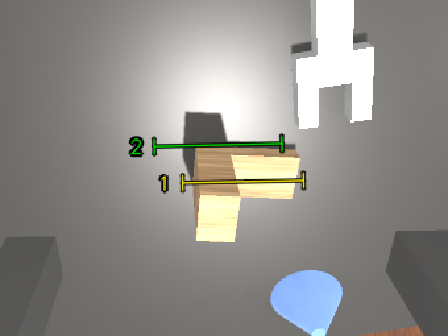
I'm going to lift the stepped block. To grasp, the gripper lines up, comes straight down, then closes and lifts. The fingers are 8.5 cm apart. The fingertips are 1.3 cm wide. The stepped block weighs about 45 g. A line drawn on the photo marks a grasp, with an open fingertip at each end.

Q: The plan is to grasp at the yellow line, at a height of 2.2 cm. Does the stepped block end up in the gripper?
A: Yes.
